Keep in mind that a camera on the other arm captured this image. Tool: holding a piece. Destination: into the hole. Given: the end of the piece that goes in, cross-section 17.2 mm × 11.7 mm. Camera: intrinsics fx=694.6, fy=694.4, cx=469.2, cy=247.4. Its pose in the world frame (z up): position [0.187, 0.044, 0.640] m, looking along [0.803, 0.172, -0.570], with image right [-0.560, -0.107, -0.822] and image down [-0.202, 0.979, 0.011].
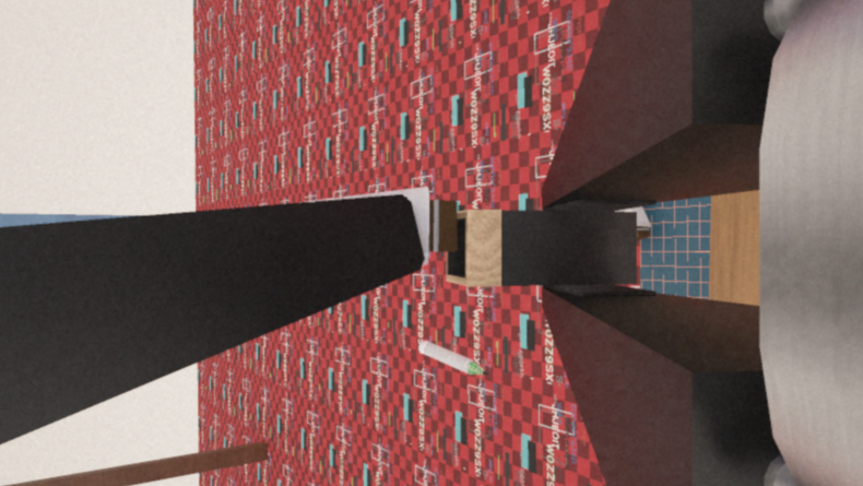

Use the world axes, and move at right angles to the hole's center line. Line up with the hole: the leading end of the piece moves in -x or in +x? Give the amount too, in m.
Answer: +x, 0.0008 m

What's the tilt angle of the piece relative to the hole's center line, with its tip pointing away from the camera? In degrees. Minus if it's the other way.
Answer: 0

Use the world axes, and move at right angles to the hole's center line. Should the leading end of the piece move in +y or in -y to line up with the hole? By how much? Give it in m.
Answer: +y, 0.0053 m

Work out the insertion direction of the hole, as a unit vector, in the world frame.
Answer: [-0.34, -0.06, -0.94]

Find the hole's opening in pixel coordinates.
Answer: (456, 247)

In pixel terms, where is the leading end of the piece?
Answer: (449, 227)

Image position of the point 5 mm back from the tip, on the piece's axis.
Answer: (428, 226)

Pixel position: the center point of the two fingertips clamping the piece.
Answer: (407, 231)

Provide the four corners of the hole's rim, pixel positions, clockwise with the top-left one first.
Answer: (447, 220), (466, 217), (466, 278), (447, 274)

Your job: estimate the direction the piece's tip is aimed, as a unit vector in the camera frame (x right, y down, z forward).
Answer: [0.97, 0.01, 0.25]

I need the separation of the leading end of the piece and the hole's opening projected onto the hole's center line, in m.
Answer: 0.0022 m

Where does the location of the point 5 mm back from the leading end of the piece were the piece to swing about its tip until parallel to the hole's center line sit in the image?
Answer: (428, 226)

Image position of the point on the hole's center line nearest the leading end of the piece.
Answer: (447, 247)

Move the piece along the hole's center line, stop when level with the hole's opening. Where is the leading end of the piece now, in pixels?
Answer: (458, 227)
